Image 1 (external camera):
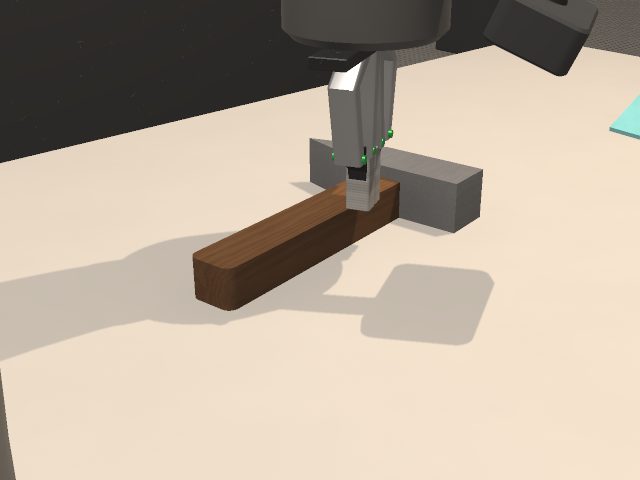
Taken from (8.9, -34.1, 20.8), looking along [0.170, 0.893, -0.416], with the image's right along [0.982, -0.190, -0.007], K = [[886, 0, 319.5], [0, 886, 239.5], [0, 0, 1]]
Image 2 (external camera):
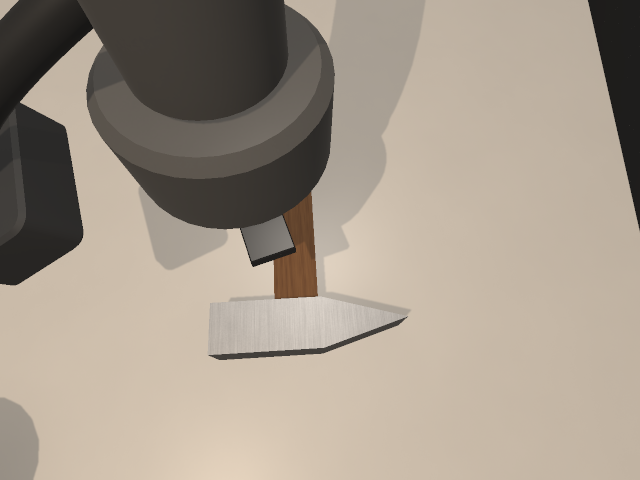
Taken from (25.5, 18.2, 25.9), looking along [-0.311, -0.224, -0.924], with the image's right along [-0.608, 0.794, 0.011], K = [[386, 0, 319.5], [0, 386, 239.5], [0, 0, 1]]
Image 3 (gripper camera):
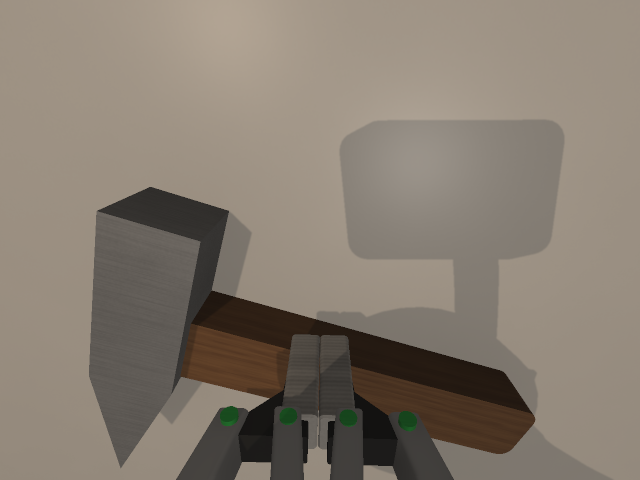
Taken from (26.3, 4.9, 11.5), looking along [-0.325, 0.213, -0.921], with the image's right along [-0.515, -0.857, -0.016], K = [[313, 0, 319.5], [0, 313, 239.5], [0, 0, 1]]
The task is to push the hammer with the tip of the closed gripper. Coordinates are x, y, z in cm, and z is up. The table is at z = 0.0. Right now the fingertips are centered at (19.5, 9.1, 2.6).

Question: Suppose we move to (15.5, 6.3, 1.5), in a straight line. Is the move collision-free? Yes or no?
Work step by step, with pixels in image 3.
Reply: Path of the gripper's tip: (319, 348) to (428, 369)
Height above the table: 2.6 cm to 1.5 cm
After 1.6 cm, a finger hits the hammer at (360, 368).
Answer: No

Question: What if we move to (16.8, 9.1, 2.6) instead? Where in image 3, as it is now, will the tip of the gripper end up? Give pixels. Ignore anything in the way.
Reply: (356, 396)

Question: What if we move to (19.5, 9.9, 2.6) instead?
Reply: (301, 357)
